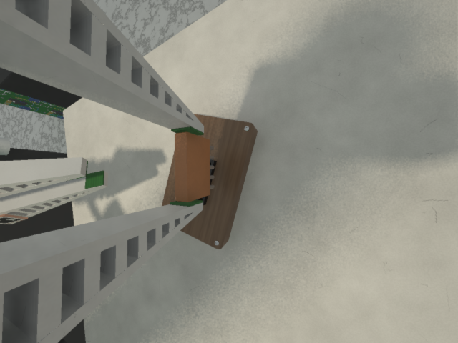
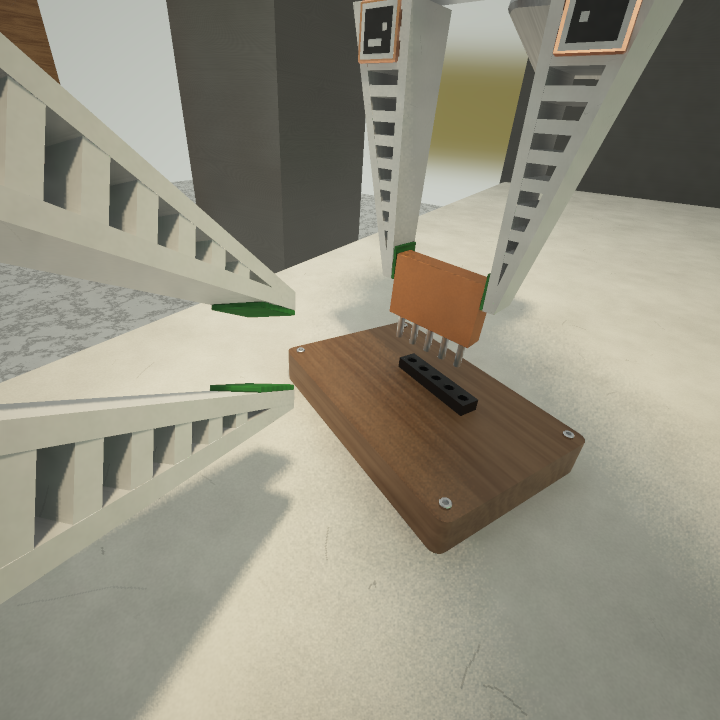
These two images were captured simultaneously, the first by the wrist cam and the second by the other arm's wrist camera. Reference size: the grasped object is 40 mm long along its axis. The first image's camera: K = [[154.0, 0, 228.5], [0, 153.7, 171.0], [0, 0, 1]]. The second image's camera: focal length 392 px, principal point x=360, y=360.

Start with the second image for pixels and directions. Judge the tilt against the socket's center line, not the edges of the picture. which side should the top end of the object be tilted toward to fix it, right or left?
left
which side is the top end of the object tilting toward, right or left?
right
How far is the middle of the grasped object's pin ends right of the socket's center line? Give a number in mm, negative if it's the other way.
-6.3
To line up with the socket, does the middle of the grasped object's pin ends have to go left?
no
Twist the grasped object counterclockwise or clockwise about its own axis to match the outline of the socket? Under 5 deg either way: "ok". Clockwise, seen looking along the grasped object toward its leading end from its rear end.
clockwise
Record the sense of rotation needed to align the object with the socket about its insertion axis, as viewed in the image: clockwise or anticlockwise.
clockwise
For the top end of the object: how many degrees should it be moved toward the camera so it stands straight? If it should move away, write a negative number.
-2°
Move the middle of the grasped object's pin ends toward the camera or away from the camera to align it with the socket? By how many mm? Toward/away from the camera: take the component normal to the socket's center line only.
toward, 14.7 mm
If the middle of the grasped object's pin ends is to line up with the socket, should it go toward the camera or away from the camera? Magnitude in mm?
toward, 14.7 mm
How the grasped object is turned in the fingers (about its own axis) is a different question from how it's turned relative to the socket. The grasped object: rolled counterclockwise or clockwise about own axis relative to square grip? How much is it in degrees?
0 deg
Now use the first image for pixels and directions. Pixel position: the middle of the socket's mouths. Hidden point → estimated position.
x=204, y=181
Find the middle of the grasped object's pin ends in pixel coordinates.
x=212, y=167
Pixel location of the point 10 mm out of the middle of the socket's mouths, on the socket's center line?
x=198, y=182
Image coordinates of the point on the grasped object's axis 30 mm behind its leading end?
x=190, y=167
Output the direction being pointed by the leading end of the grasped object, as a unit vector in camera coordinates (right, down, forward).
[0.37, -0.02, 0.93]
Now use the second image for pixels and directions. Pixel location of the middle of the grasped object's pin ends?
x=426, y=349
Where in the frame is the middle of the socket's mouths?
x=436, y=377
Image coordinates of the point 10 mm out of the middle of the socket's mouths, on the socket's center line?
x=440, y=357
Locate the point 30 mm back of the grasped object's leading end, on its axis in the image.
x=439, y=289
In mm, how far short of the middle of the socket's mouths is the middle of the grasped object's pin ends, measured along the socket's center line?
4.1 mm
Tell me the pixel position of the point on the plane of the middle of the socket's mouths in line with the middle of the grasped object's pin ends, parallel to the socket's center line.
x=425, y=357
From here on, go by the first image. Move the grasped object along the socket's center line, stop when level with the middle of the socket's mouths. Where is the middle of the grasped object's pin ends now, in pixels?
x=214, y=167
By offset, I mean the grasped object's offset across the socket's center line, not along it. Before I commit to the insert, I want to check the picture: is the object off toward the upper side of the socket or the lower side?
It's off toward the upper side in the picture.
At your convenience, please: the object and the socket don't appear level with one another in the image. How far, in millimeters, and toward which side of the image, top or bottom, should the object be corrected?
Toward the bottom, 12.5 mm
